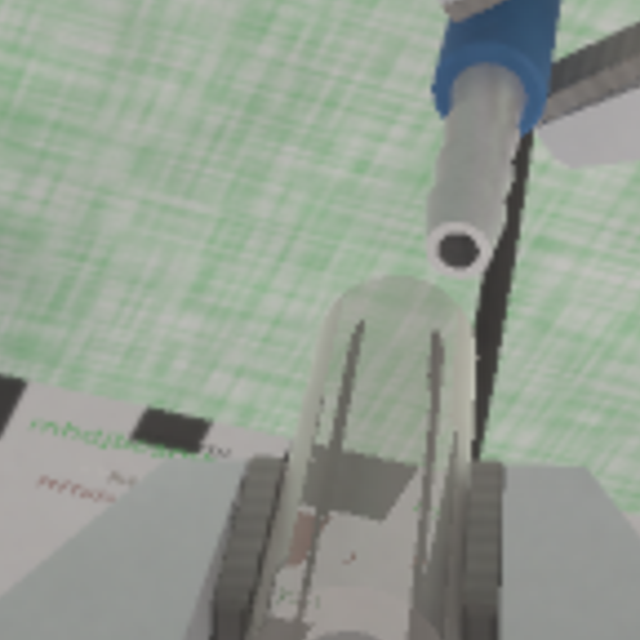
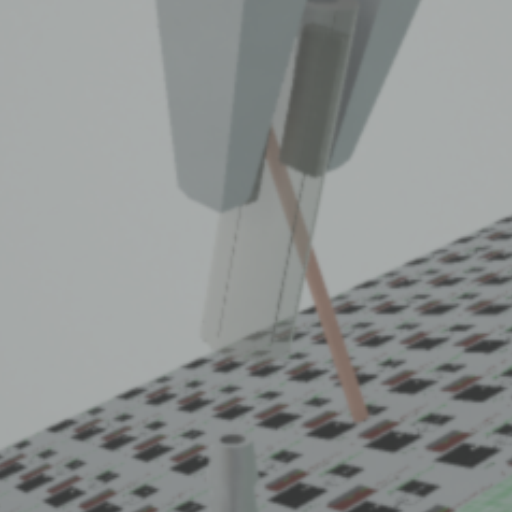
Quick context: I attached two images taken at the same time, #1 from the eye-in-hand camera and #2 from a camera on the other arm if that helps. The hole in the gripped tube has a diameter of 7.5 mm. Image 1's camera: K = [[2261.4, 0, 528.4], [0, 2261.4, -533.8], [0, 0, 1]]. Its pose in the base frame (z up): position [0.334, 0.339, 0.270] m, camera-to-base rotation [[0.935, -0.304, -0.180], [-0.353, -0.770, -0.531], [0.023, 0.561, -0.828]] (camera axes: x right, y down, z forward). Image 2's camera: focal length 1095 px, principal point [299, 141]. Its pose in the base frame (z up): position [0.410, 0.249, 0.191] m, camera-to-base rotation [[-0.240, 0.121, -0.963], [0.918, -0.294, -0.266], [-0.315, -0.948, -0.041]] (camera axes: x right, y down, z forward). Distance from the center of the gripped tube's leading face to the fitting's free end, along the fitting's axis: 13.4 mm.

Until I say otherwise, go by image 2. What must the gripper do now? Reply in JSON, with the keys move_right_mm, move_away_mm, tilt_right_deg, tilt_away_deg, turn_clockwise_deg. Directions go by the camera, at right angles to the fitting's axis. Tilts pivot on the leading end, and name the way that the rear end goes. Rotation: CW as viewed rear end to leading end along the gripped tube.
{"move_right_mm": -1.9, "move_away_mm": -2.6, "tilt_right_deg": -9, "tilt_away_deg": 14, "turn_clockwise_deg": 0}
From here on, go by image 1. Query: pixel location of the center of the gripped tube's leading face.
[396, 354]
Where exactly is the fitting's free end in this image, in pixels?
[458, 250]
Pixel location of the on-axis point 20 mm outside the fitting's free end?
[426, 413]
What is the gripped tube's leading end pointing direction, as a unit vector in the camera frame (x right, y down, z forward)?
[0.00, -0.01, 1.00]
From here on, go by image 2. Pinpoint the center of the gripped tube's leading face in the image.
[245, 337]
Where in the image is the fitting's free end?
[232, 439]
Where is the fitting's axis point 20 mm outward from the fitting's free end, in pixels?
[230, 295]
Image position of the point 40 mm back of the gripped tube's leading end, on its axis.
[296, 59]
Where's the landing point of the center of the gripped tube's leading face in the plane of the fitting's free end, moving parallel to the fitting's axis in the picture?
[246, 431]
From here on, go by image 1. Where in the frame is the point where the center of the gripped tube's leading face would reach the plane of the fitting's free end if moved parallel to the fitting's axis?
[419, 249]
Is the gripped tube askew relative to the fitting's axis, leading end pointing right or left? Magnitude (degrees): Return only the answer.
left, 2.0°
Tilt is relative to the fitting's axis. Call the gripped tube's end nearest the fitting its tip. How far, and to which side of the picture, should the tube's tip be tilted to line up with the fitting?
2.0° to the right
